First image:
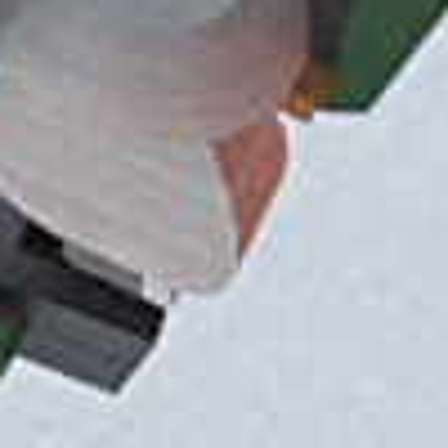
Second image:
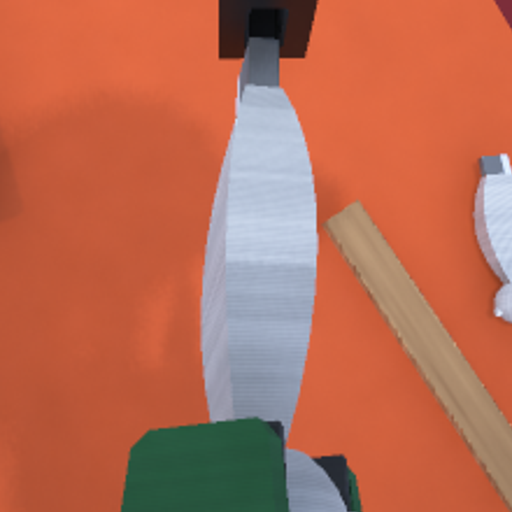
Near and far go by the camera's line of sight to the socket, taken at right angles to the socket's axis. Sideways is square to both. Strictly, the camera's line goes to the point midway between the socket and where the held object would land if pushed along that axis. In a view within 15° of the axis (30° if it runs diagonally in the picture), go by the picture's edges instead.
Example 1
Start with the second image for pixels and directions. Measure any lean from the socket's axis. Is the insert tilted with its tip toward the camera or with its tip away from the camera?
It's tilted 11° with its tip away from the camera.

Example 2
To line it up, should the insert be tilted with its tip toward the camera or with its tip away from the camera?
Tilt it 11° with its tip toward the camera.

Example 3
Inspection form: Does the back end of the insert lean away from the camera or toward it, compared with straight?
The back end leans 11° toward the camera.

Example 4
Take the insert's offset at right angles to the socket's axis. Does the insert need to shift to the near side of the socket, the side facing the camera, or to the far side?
near

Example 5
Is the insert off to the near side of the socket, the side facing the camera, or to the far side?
far

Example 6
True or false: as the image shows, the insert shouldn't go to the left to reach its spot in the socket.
True

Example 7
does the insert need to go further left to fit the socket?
no

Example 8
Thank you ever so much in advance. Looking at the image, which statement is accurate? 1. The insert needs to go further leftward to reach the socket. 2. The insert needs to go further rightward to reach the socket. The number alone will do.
2

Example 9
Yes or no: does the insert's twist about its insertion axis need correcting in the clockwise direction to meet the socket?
No

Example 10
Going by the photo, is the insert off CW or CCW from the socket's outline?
It's off 7° CW.

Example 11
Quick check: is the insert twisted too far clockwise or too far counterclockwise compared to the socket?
clockwise

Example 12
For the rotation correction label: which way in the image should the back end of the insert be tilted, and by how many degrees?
Right, 2°

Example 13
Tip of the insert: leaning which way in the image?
Right

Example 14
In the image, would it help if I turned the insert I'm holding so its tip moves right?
No
